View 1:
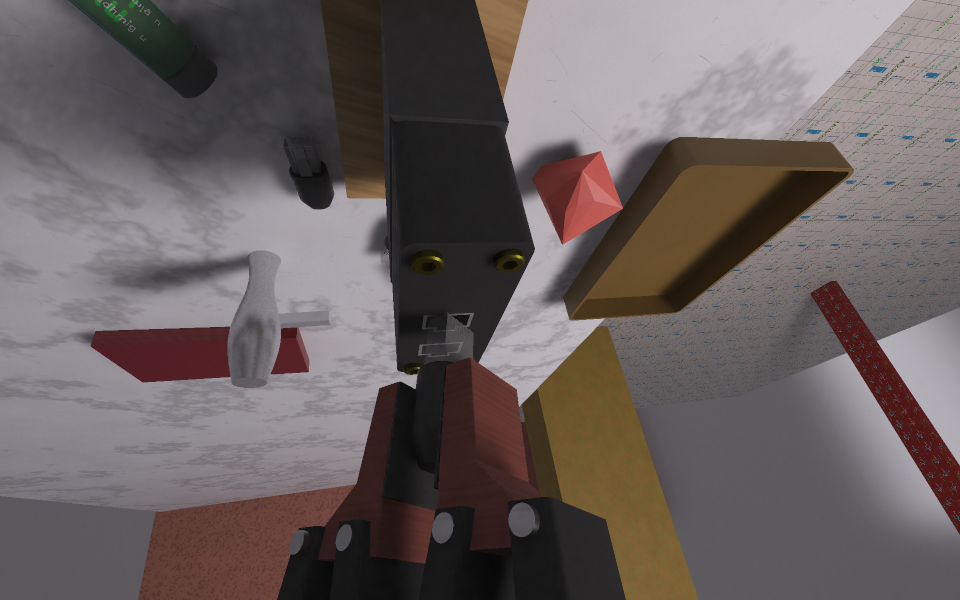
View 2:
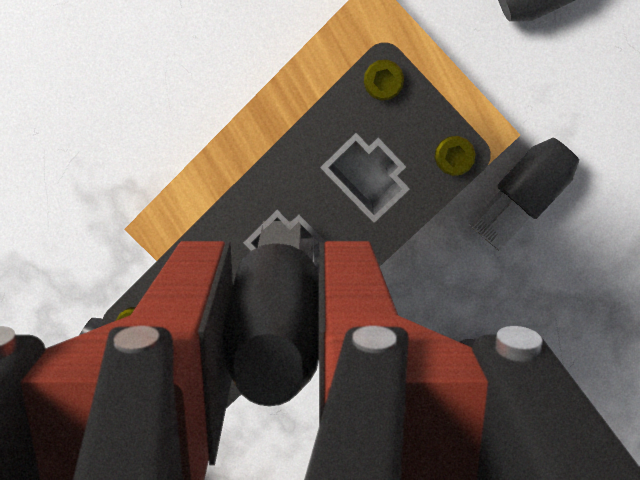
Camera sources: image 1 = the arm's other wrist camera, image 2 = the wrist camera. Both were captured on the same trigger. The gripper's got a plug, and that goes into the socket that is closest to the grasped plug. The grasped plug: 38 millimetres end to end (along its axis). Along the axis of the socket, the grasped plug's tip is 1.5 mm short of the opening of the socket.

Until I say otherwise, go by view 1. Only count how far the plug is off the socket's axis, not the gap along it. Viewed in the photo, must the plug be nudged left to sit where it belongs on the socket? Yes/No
Yes

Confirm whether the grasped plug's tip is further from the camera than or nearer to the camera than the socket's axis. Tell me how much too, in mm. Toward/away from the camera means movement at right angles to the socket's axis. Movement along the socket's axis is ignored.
Further, 0.2 mm

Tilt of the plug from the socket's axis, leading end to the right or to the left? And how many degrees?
Right, 9 degrees

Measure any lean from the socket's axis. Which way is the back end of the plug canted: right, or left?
It's canted left.

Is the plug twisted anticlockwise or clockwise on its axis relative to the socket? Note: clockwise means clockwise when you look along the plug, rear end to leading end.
Clockwise

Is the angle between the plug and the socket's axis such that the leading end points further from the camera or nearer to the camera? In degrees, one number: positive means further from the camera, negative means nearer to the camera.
9

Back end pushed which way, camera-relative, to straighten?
Away from the camera.

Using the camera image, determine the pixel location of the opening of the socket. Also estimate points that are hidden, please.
(447, 321)

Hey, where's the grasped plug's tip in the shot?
(451, 325)

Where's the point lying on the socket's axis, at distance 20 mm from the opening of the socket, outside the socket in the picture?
(456, 391)

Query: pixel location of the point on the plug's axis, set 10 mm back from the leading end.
(449, 357)

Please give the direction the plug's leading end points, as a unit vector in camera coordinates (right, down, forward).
[0.02, -0.80, 0.61]

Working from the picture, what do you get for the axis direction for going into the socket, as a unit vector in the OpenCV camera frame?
[-0.15, -0.87, 0.47]

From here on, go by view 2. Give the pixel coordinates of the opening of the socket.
(286, 253)

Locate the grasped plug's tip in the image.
(282, 250)

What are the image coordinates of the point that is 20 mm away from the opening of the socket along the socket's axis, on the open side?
(274, 280)

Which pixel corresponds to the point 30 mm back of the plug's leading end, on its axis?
(272, 339)

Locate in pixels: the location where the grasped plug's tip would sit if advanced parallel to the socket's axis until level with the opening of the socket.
(283, 249)

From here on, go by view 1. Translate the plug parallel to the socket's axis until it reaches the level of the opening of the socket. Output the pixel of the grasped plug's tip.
(451, 321)

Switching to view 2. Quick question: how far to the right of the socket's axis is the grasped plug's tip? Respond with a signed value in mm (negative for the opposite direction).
-0.6

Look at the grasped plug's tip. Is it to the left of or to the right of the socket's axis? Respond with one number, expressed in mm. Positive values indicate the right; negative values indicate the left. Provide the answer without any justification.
-0.6
